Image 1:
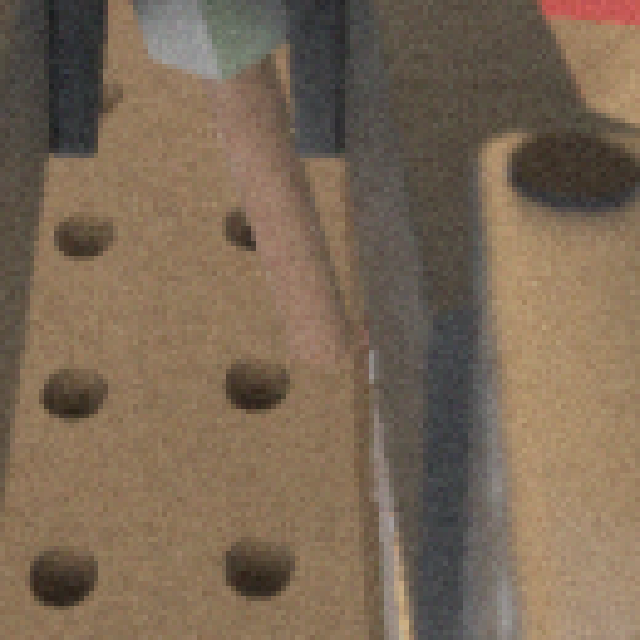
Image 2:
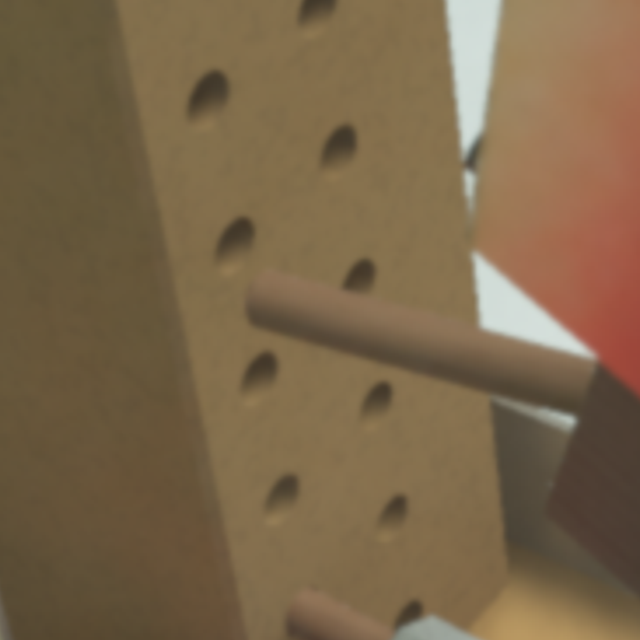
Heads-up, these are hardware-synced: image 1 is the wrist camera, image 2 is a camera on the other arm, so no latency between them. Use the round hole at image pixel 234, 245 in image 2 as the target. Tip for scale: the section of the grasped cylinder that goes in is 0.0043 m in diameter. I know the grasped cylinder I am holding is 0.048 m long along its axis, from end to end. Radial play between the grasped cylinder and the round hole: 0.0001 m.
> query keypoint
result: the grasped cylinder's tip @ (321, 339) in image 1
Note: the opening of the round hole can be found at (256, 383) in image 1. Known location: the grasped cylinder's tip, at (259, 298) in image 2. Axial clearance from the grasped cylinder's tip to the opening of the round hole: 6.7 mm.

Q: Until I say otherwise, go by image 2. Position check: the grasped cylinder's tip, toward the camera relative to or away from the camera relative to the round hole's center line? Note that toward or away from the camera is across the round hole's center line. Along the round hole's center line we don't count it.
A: Toward

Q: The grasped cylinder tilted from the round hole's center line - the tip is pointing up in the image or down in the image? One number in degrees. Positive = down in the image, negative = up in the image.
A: 8

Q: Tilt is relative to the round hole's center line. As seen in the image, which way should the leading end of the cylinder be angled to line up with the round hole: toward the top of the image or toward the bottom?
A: top
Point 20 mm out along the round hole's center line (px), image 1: (231, 191)
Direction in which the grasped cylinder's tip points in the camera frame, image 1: [0.20, 0.72, 0.67]
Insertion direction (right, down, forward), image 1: [0.10, 0.78, 0.61]
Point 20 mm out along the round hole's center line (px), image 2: (448, 341)
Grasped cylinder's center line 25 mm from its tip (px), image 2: (559, 381)
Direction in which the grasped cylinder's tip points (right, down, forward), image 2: [-0.84, -0.23, 0.49]
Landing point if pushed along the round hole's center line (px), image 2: (190, 266)
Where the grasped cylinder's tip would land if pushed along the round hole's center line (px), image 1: (327, 400)

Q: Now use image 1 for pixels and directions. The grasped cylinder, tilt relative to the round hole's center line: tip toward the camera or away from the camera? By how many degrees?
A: Away, 4 deg
